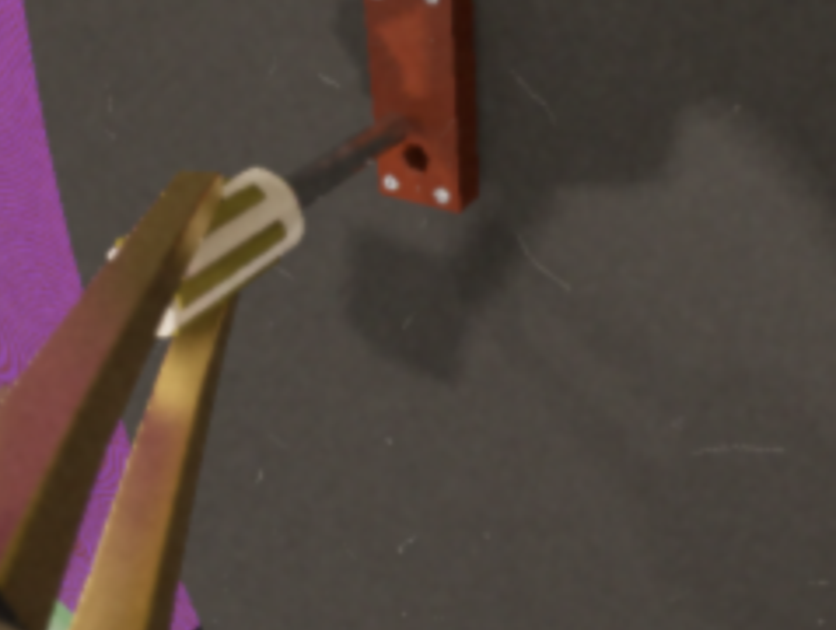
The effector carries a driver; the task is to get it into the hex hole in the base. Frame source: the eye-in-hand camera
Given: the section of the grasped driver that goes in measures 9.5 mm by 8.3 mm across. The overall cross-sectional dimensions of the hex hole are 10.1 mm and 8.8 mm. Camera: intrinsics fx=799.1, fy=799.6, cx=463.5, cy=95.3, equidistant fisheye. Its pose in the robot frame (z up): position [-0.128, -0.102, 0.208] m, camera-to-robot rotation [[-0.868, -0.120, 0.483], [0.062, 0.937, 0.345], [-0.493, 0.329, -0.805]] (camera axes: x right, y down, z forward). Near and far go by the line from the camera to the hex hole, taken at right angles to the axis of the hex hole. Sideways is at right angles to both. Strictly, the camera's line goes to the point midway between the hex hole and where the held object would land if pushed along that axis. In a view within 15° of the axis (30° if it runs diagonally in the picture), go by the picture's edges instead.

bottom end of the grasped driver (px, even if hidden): (399, 125)
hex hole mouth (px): (413, 159)
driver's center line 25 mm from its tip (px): (349, 157)
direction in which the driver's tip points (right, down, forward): [0.49, -0.33, 0.81]
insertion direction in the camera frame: [0.49, -0.33, 0.81]
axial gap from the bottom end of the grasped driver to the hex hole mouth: 6.0 mm
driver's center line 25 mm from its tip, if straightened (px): (349, 157)
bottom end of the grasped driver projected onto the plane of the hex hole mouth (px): (410, 117)

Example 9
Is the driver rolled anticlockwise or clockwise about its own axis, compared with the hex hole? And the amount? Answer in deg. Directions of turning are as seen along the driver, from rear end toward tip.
Hard to tell from this view: probably between 31.0° clockwise and 5.0° anticlockwise. A closer look or another angle would help.

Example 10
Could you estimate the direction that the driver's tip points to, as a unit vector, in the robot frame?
[0.00, 0.00, -1.00]

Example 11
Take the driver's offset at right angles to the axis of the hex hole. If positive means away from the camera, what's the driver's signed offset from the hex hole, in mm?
-8.3 mm

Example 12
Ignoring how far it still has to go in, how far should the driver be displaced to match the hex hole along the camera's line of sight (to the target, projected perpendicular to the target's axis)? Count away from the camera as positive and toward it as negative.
+8.3 mm

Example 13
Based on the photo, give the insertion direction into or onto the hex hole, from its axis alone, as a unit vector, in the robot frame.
[0.00, 0.00, -1.00]

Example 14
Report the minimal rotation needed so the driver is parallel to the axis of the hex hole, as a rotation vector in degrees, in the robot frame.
[0, 0, 0]

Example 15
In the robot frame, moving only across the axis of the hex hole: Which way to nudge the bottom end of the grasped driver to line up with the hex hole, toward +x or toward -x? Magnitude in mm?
+x, 0.2 mm
